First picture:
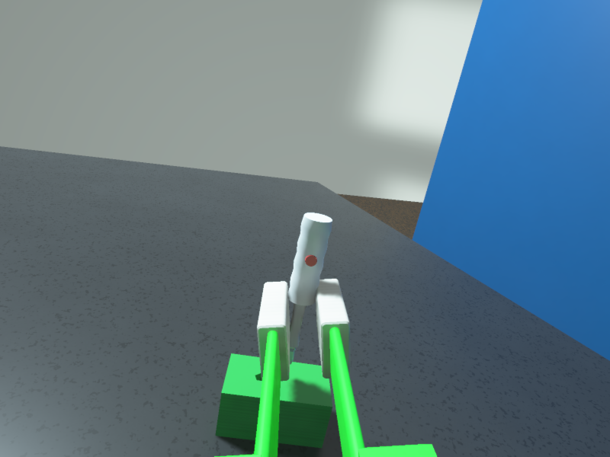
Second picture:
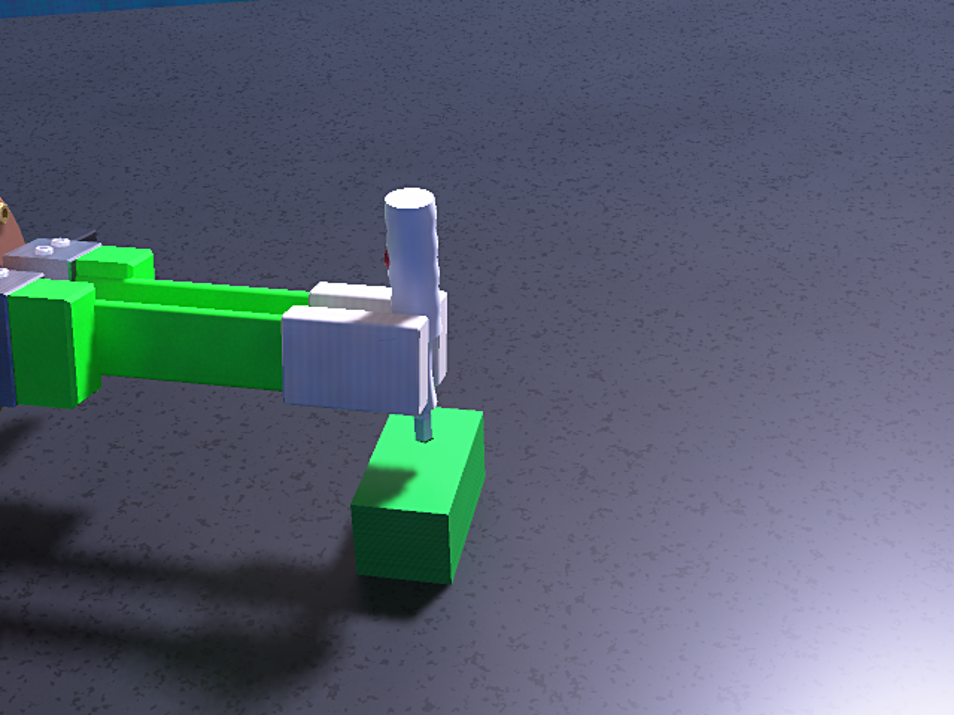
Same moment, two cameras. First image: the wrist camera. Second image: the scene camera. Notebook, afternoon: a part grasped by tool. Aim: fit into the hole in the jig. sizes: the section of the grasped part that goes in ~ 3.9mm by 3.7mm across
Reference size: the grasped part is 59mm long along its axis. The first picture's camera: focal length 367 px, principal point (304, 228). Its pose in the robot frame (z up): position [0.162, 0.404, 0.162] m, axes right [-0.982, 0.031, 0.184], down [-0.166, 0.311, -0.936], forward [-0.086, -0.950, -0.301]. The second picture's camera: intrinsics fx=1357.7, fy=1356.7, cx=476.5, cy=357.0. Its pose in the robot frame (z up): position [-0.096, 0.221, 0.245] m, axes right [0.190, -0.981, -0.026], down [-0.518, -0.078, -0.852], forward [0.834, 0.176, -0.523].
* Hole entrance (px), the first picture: (260, 377)
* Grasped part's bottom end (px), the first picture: (288, 361)
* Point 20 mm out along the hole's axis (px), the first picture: (268, 332)
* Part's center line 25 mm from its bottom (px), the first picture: (299, 305)
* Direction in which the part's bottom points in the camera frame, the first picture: [-0.19, 0.94, 0.30]
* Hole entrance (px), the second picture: (424, 437)
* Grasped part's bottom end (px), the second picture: (423, 437)
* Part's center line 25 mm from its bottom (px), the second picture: (418, 342)
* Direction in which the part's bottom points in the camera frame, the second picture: [0.03, 0.85, 0.52]
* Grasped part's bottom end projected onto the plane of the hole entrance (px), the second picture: (425, 462)
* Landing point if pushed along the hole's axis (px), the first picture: (284, 376)

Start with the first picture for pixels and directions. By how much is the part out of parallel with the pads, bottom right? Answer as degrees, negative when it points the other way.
-13

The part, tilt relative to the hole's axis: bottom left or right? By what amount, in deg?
0°

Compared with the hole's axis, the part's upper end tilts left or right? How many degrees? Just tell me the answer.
0°

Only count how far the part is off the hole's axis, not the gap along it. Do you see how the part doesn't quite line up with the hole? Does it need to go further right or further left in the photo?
It needs to go further left.

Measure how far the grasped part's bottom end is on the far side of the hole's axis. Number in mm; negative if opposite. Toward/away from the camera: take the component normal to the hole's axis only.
3.1

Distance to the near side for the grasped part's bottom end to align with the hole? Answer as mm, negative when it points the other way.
3.1
